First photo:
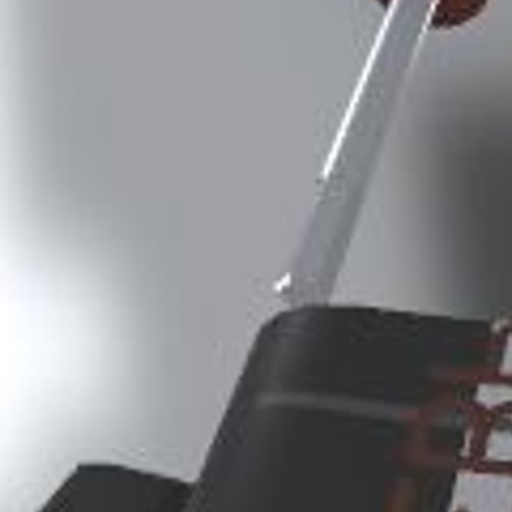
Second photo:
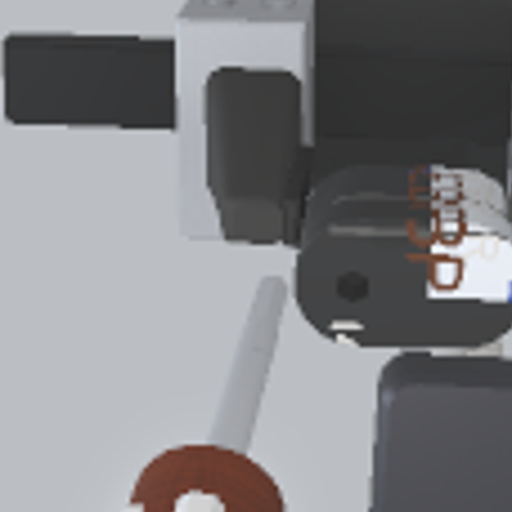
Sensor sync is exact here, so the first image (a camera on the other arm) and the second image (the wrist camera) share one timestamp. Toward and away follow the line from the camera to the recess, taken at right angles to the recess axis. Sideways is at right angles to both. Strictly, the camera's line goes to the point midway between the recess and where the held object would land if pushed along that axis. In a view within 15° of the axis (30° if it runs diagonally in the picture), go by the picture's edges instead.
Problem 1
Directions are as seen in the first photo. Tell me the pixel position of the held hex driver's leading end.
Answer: x=301, y=296

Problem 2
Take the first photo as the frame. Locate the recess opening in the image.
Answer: x=367, y=389

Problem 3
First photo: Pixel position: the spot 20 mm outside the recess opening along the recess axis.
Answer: x=444, y=156

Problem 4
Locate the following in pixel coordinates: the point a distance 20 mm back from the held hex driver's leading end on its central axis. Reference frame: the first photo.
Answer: x=373, y=106

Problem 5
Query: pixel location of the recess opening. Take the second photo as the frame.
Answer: x=352, y=286

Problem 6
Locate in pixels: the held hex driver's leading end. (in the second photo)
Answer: x=273, y=289

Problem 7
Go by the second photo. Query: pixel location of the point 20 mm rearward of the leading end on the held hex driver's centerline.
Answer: x=243, y=387

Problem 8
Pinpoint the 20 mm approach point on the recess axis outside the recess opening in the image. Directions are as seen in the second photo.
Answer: x=344, y=380

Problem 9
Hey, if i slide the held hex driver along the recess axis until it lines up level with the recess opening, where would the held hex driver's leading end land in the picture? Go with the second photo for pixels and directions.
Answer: x=281, y=248

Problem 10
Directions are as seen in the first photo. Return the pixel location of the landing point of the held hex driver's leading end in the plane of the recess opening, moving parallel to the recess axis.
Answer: x=255, y=412

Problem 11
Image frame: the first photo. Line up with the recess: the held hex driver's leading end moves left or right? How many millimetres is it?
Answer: 5 mm right

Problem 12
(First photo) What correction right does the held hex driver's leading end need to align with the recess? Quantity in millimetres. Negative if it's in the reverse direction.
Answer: 5

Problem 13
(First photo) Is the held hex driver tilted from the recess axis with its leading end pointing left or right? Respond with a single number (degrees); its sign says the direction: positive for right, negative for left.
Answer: 2

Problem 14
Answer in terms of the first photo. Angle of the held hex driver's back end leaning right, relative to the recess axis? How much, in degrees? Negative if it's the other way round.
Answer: -2

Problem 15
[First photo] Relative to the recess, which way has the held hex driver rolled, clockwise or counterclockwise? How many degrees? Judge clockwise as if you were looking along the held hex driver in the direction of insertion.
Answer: Unclear from this view: probably between 24° clockwise and 6° counterclockwise. I'd look again from closer, or from another side.

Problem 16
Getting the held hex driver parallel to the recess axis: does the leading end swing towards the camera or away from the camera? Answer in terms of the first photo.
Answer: away

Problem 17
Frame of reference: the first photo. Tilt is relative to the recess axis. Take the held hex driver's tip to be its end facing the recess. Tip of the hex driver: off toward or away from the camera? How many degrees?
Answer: Toward, 2°

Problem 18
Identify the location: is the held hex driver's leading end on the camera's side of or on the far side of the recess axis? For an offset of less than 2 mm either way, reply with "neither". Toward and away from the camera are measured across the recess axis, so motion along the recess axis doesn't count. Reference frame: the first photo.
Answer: far side
